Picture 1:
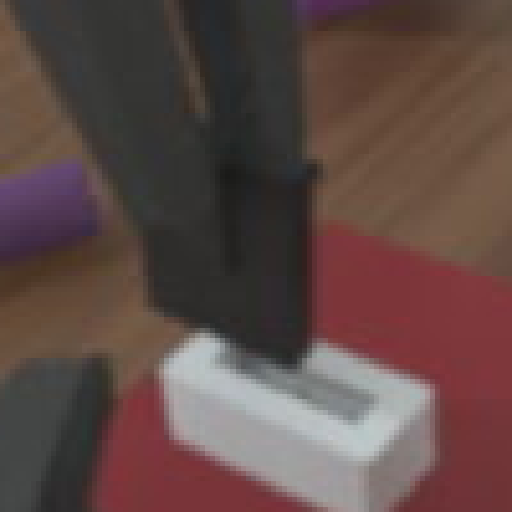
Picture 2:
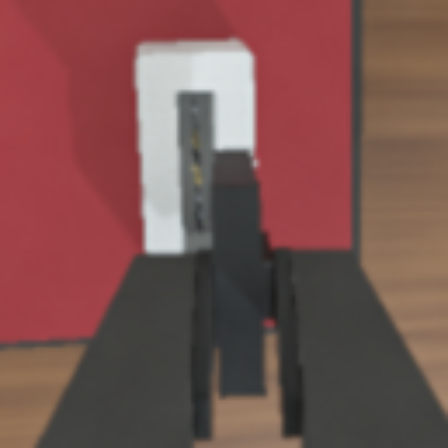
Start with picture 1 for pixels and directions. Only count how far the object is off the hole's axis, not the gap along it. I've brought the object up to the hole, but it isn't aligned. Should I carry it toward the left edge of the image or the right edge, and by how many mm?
The right edge, 7.3 mm
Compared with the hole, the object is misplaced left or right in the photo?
Left
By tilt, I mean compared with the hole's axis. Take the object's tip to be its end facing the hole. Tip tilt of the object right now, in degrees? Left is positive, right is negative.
+4°
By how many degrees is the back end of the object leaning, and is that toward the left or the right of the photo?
4°, toward the right.
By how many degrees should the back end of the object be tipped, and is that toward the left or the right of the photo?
4°, toward the left.
